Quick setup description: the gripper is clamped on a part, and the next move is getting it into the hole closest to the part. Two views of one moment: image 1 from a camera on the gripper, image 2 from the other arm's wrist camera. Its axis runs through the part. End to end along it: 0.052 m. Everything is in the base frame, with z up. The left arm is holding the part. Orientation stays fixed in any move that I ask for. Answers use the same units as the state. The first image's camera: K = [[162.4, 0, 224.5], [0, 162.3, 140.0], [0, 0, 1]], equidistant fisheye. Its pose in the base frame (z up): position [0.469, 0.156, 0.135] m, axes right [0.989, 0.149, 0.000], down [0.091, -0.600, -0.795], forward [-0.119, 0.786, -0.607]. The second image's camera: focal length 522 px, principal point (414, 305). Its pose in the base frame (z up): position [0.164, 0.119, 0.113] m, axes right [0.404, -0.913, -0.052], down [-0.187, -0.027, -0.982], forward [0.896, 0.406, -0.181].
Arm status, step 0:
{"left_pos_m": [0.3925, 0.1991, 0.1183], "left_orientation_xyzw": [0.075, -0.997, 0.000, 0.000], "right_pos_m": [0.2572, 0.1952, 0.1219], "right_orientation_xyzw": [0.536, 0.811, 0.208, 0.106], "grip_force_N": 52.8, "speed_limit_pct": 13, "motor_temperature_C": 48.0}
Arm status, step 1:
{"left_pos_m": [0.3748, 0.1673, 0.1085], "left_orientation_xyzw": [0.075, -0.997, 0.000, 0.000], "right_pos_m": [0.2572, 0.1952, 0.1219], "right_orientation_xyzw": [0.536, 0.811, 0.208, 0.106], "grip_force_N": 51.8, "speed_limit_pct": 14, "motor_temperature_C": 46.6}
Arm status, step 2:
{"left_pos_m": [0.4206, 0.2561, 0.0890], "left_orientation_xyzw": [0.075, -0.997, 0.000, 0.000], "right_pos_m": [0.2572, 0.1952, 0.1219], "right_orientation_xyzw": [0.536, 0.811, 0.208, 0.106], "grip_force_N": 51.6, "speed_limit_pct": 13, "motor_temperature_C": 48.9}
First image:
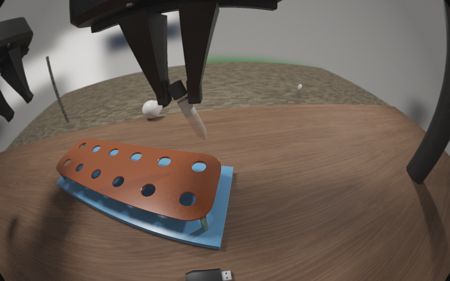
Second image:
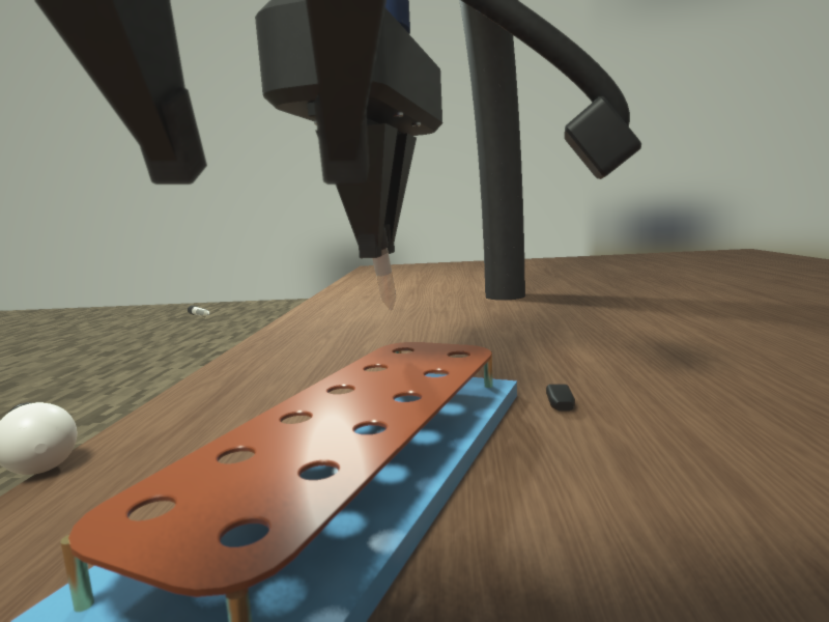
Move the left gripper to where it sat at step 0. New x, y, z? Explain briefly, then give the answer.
Now at [0.4206, 0.2561, 0.0890]
Move by [-0.0281, -0.0570, 0.0293]
x: 0.4206 - 0.0281 = 0.3925
y: 0.2561 - 0.0570 = 0.1991
z: 0.0890 + 0.0293 = 0.1183
Answer: [0.3925, 0.1991, 0.1183]

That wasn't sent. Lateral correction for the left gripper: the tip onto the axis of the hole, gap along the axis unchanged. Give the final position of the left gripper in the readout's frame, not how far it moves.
[0.4152, 0.2470, 0.0890]
